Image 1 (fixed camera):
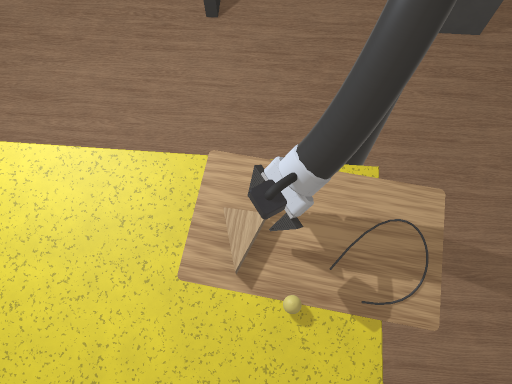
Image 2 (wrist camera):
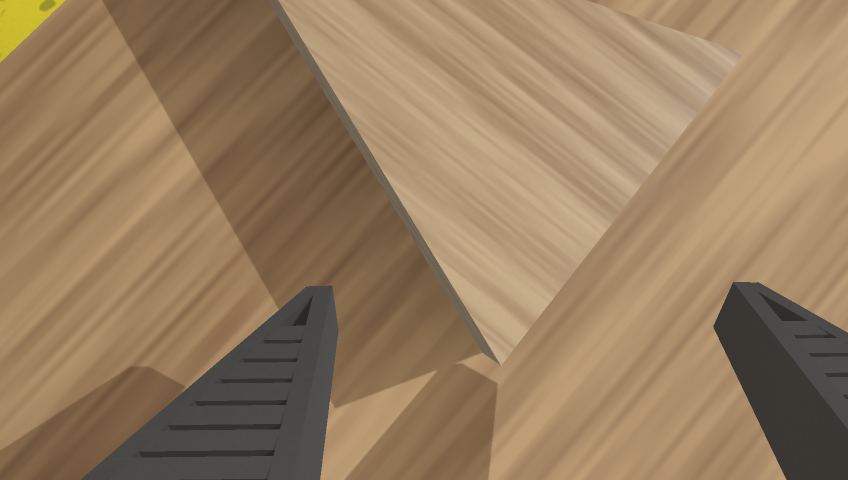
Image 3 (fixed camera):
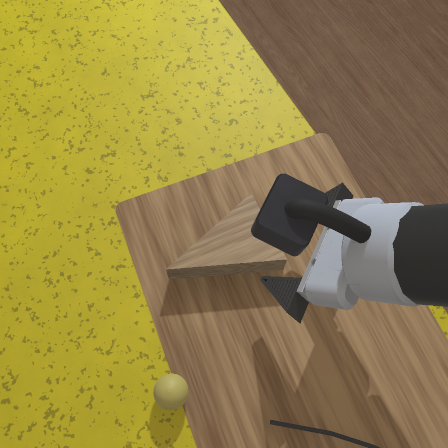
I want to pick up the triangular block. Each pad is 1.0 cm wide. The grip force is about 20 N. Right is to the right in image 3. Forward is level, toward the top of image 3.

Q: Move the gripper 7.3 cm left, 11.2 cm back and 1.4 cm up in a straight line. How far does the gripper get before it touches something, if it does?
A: All the way
